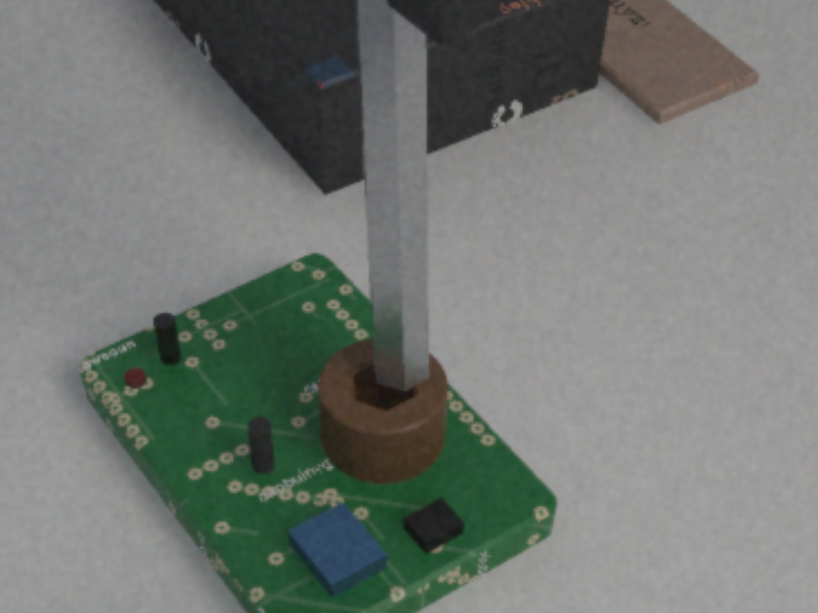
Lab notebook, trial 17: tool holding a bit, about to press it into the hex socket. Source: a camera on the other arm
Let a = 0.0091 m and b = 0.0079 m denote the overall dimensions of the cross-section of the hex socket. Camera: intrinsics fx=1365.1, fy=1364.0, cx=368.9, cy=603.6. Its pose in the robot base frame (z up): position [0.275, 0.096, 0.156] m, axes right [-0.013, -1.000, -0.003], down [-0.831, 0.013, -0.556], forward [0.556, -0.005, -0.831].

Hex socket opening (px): (383, 382)
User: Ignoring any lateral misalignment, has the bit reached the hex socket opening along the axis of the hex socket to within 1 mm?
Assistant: Yes
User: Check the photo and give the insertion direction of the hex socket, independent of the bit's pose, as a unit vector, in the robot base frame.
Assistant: [0.00, 0.00, -1.00]
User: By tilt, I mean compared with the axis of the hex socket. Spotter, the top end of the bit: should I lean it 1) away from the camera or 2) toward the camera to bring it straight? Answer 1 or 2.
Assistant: 2
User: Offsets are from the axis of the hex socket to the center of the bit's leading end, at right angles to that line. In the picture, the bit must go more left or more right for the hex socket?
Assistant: More left
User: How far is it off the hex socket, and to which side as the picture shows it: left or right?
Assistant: 2.5 mm to the right
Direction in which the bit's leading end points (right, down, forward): [0.04, 0.60, 0.80]
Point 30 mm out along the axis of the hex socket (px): (384, 207)
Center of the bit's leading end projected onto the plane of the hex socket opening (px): (401, 374)
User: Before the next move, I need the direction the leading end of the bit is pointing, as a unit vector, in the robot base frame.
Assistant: [-0.05, -0.04, -1.00]
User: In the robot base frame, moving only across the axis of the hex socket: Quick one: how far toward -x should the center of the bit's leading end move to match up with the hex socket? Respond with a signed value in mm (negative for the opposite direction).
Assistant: 1.5
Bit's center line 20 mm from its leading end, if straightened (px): (403, 260)
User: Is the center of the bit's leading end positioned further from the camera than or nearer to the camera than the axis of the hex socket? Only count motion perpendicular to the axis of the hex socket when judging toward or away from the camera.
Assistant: Further
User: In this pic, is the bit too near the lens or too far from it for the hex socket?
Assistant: Too far
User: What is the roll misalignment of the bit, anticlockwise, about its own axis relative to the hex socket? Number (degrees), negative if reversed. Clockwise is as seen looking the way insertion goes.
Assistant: 2
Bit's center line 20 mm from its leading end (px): (397, 255)
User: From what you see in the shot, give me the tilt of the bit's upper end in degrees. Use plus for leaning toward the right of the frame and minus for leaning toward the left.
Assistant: -2°
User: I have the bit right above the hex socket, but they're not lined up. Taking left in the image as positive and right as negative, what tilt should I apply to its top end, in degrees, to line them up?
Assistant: -2°
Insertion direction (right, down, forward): [0.00, 0.56, 0.83]
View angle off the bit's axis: 46 degrees
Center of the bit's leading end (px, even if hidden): (401, 372)
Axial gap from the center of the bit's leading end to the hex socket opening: 0.3 mm
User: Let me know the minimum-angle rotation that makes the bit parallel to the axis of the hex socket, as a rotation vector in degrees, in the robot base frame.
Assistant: [2, -3, 0]
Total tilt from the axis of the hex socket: 4 degrees
